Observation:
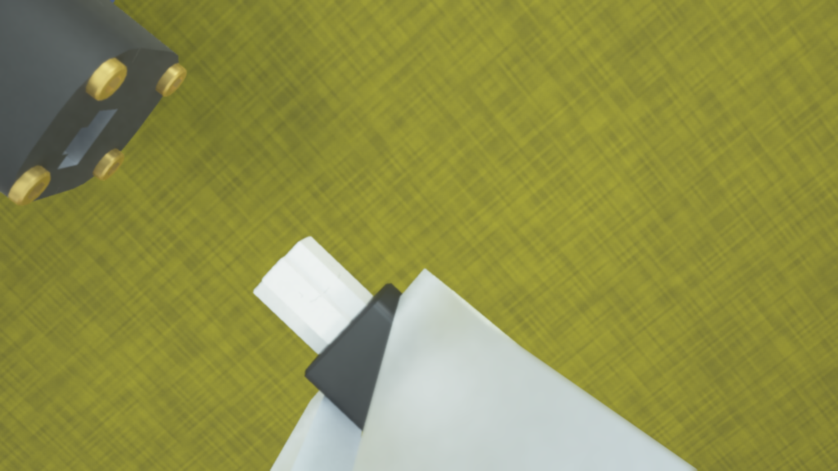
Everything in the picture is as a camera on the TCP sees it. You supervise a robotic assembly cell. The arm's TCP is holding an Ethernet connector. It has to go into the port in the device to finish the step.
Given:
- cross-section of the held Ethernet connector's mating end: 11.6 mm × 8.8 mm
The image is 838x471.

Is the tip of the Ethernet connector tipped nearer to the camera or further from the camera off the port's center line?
further

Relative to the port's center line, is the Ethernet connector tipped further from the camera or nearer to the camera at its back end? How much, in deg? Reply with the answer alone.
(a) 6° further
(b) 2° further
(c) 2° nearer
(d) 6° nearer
d

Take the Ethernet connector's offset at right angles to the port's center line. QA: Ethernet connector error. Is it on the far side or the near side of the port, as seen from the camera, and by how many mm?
Near side, 5.3 mm

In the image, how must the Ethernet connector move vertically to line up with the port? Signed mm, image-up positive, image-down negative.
-3.2 mm

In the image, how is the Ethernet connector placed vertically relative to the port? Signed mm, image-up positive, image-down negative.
+3.2 mm
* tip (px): [281, 263]
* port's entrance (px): [87, 138]
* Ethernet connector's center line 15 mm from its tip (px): [347, 325]
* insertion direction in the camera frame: [-0.77, -0.62, -0.14]
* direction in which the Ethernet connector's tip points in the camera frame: [-0.72, -0.69, -0.01]
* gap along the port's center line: 37.4 mm
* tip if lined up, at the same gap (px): [269, 277]
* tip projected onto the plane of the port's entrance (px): [93, 117]
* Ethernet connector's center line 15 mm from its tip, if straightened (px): [352, 317]
